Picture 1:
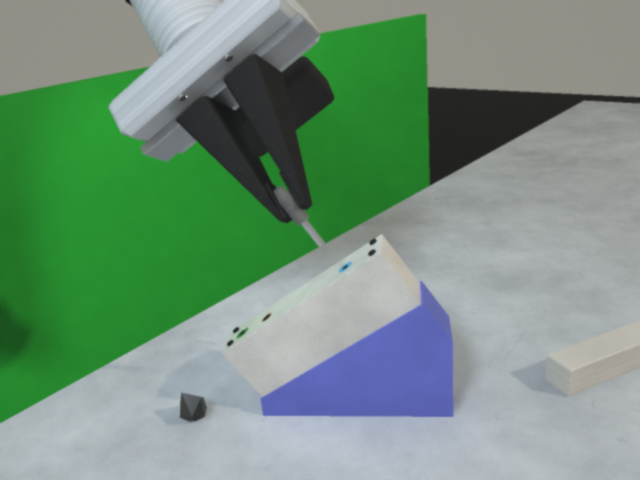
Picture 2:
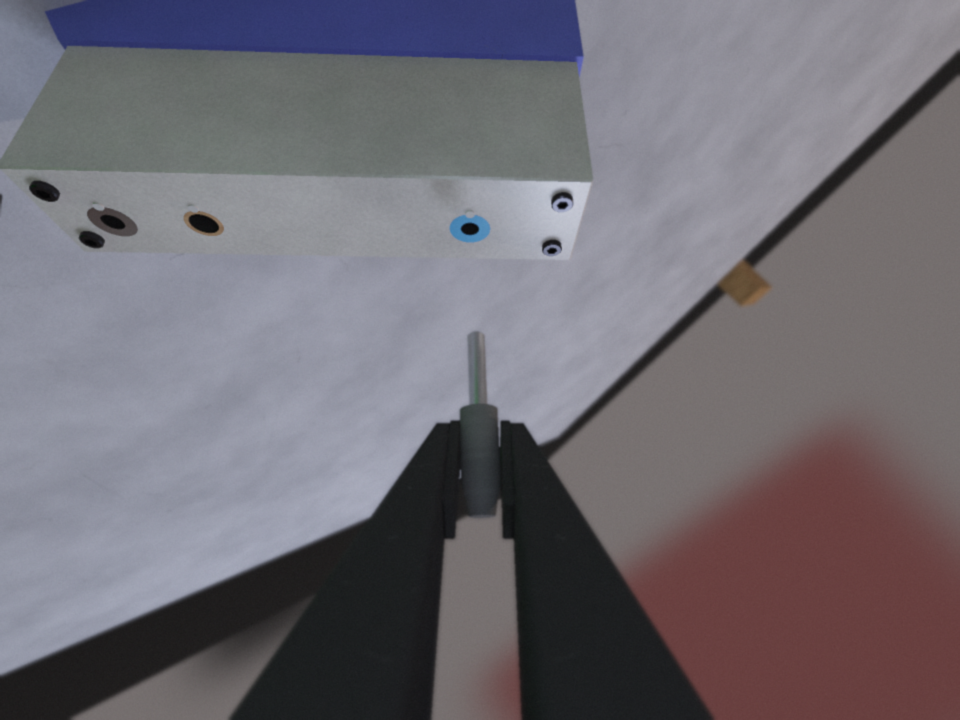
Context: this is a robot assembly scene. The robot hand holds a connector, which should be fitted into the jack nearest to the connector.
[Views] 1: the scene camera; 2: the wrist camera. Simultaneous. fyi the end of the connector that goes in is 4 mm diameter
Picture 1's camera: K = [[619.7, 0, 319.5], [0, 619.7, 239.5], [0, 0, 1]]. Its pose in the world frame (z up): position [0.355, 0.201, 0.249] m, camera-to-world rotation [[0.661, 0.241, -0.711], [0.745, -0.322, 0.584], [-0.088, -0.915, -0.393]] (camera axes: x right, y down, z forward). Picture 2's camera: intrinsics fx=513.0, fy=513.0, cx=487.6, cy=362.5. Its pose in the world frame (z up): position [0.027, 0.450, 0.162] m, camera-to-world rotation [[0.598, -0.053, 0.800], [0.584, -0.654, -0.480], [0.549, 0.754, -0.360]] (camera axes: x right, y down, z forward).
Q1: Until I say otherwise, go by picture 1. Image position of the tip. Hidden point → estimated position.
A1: [322, 245]

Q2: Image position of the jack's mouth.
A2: [345, 267]

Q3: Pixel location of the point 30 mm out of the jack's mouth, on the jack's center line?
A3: [312, 227]

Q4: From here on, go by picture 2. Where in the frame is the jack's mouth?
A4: [469, 228]

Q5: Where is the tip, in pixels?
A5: [475, 333]

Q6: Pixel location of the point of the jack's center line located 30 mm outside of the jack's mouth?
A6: [468, 345]

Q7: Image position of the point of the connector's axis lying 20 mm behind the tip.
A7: [478, 418]

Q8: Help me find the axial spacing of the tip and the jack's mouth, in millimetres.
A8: 21.3

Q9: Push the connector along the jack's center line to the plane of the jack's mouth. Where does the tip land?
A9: [476, 258]

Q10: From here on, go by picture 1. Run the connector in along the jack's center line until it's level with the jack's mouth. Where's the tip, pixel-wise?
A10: [345, 274]

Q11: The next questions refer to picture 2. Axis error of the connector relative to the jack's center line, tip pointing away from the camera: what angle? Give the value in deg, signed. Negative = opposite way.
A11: -3

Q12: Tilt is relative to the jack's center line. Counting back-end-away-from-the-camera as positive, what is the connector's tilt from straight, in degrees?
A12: 3 degrees

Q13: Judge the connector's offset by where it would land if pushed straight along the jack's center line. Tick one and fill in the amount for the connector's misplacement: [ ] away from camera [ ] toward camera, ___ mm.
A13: Away from camera, 10.5 mm

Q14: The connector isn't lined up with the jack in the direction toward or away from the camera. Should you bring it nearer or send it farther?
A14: Nearer

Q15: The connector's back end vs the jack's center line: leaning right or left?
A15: right

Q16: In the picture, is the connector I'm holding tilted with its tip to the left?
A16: Yes

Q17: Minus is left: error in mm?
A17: 1.5 mm

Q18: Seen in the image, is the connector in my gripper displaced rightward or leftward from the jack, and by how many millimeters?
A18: Rightward, 1.5 mm
